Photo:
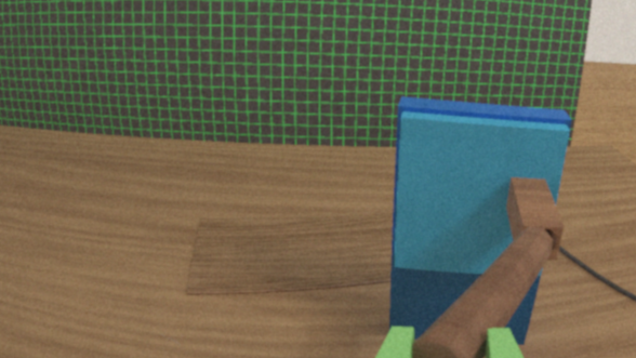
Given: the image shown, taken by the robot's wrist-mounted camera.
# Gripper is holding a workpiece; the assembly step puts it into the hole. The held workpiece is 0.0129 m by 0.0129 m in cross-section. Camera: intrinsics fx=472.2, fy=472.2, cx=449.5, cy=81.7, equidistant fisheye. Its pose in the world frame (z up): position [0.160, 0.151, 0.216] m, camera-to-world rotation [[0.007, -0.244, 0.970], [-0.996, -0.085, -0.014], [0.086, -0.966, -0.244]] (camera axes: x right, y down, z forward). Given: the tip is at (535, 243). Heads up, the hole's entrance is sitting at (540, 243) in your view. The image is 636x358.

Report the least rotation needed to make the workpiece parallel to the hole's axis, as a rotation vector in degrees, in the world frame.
[0, -13, 24]

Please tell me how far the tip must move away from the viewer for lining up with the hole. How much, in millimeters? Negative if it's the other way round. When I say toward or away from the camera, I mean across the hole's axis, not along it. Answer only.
+10

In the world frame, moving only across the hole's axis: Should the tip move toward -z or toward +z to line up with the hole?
-z

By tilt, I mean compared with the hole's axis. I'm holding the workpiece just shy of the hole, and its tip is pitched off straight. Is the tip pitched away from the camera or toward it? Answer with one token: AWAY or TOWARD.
AWAY

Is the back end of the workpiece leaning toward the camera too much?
Yes

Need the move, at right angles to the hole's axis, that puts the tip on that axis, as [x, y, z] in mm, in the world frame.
[0.0, -5.5, -8.3]

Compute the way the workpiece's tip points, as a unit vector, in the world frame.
[0.89, -0.40, -0.21]

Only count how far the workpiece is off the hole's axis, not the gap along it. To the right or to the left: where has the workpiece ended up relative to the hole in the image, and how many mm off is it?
To the left, 2 mm

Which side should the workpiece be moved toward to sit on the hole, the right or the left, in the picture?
right

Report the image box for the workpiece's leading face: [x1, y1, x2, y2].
[520, 228, 550, 257]

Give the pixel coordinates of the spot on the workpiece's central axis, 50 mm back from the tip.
(494, 296)

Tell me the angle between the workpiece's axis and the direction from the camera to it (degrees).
22 degrees

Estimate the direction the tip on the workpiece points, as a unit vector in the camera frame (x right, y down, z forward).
[0.39, 0.02, 0.92]

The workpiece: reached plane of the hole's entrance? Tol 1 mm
No

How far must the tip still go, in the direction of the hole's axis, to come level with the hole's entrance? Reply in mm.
13 mm

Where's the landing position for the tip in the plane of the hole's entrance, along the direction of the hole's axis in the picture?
(530, 225)
